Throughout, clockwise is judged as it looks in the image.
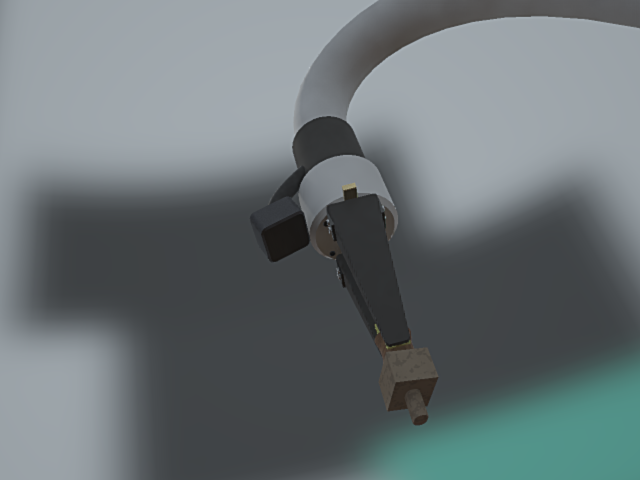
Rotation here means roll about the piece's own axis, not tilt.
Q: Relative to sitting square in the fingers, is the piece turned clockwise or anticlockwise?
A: clockwise
